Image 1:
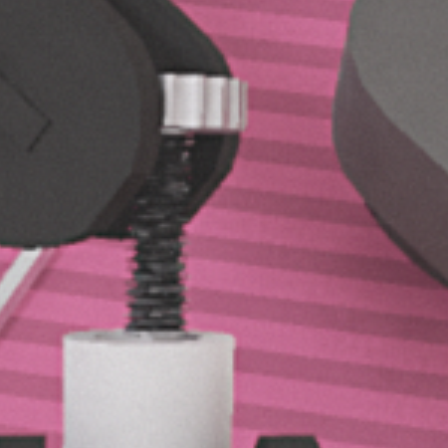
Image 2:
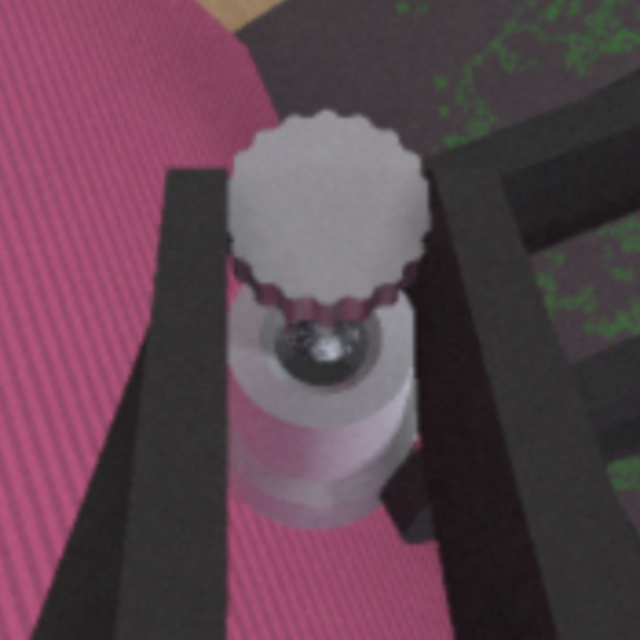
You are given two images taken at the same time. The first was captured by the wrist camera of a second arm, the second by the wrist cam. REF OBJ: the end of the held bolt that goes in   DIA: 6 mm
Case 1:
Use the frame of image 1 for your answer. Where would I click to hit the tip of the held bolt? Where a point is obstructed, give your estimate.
[155, 334]
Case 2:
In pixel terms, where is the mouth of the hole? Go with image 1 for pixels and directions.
[148, 336]
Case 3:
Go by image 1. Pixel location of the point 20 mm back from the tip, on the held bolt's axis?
[161, 99]
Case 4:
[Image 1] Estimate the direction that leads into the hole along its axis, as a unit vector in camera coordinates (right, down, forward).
[0.00, 0.98, 0.19]
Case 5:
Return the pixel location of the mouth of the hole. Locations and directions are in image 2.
[321, 336]
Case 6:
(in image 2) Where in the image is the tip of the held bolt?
[321, 327]
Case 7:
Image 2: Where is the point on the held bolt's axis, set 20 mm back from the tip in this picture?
[326, 214]
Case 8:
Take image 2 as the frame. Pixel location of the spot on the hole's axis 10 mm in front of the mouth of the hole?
[325, 285]
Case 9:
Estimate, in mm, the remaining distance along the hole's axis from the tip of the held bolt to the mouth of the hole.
0.2 mm
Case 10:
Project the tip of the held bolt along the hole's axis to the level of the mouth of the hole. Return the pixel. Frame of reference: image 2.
[321, 328]
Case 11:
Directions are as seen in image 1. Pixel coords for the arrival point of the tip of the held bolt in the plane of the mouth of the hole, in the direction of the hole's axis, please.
[155, 337]
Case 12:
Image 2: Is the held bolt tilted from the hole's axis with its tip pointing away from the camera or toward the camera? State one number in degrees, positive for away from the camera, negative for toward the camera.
0
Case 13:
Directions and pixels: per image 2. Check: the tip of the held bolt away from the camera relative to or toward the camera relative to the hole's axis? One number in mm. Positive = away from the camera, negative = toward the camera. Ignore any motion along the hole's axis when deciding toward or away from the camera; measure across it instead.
0.7
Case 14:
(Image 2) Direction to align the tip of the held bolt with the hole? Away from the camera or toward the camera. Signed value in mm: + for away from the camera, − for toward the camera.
-0.7
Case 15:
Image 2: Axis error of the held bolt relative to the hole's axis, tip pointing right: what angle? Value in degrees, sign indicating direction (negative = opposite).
1
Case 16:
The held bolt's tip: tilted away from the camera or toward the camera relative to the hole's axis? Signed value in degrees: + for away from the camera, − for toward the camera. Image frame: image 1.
-1
